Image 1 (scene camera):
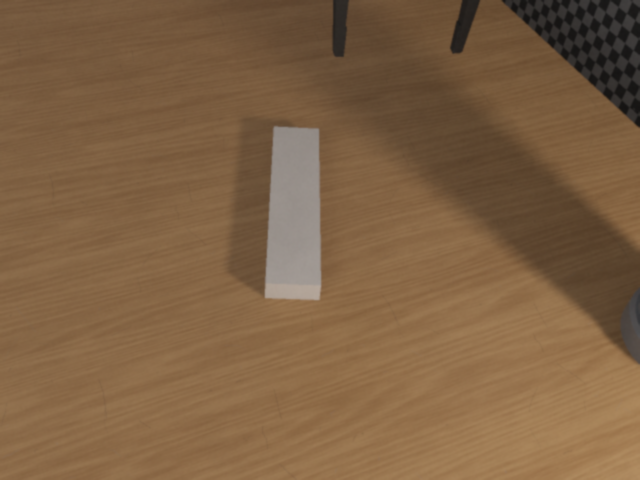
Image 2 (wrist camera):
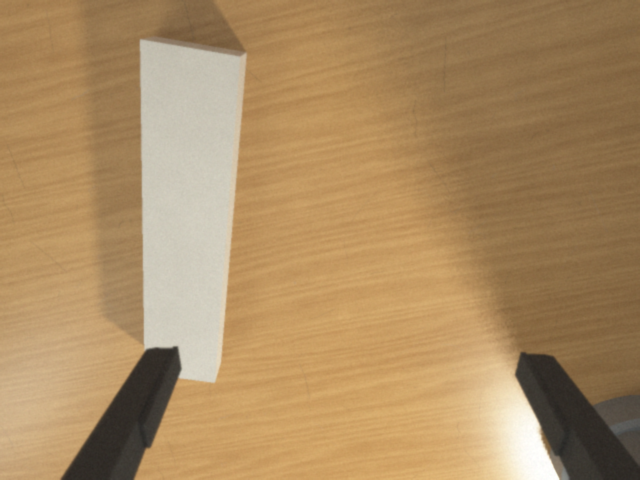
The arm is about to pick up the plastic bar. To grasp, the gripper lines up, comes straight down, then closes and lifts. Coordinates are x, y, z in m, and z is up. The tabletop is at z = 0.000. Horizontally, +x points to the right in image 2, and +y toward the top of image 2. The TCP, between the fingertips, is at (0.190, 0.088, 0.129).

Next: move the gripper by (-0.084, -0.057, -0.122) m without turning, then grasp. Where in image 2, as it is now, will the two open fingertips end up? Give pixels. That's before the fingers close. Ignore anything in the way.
(101, 281) and (253, 284)

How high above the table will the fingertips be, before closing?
0.006 m

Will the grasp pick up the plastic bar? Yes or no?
Yes

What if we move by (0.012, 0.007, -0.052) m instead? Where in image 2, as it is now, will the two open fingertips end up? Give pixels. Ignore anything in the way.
(257, 235) and (501, 238)

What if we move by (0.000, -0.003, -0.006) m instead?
(188, 351) and (506, 357)

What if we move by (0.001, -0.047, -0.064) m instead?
(242, 338) and (439, 341)
